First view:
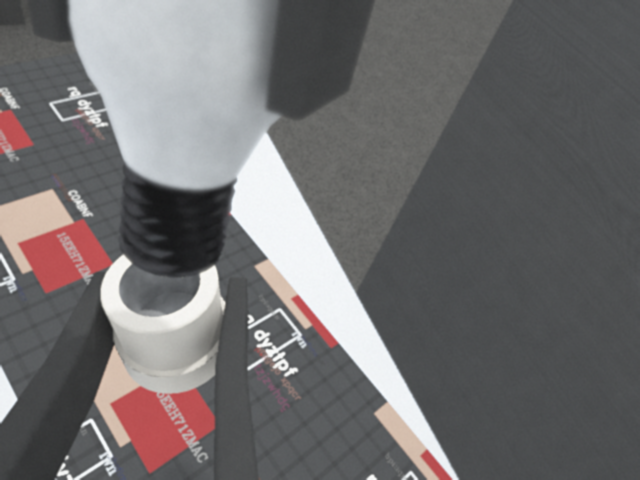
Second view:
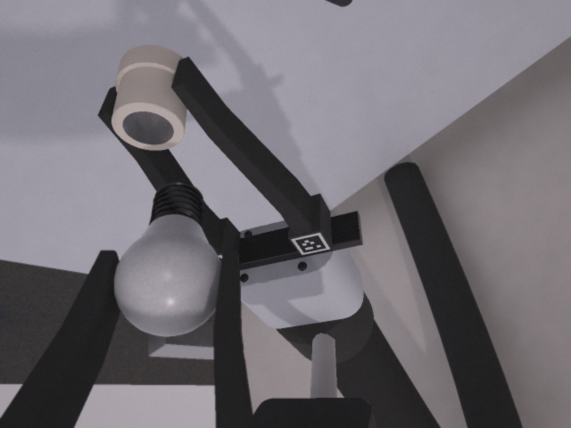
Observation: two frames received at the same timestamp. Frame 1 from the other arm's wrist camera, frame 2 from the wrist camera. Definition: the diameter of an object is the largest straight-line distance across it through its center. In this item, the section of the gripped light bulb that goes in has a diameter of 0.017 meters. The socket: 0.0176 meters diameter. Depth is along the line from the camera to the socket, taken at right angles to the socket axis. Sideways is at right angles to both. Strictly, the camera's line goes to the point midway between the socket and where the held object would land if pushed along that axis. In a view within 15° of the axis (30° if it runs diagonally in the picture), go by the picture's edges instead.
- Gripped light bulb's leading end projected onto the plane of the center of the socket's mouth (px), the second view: [185, 139]

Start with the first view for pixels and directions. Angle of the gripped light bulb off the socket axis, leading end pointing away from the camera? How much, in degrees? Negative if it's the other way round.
-9

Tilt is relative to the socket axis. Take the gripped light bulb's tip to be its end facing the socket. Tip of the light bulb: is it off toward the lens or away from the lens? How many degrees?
Toward the lens, 9°
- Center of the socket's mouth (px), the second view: [148, 128]
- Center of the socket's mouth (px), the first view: [160, 282]

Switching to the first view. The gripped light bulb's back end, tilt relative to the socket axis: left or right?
Right

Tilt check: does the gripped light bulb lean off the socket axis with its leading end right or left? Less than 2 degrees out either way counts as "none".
Left
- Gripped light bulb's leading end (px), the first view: [172, 246]

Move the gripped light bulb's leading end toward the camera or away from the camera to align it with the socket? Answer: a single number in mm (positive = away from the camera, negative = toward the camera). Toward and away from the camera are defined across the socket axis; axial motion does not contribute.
13.1
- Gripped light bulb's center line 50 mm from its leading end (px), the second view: [166, 325]
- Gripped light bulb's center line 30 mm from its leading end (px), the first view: [194, 72]
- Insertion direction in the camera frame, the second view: [-0.03, -0.86, 0.51]
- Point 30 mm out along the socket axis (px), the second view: [136, 199]
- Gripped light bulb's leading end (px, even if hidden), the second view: [179, 199]
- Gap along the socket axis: 26.4 mm
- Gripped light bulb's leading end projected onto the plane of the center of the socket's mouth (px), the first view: [191, 326]

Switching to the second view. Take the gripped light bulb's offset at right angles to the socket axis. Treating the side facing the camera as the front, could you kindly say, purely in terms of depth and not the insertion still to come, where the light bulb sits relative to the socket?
Behind it

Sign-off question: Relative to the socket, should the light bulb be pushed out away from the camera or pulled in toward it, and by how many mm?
In toward the camera, 2.5 mm
